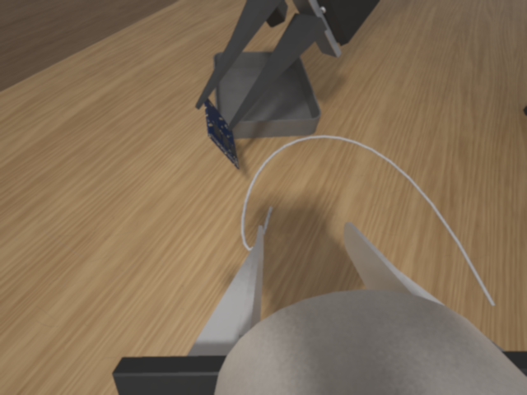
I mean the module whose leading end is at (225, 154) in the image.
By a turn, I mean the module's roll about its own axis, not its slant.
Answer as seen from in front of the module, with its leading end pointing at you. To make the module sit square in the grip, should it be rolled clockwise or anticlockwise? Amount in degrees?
anticlockwise, 15 deg

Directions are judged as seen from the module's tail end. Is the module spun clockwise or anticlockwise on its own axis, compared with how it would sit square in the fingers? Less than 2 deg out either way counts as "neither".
anticlockwise

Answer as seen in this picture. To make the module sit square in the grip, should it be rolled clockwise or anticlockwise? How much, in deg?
anticlockwise, 15 deg

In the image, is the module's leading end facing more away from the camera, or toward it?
toward

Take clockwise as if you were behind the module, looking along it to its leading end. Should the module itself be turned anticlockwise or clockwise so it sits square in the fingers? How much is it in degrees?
clockwise, 15 deg
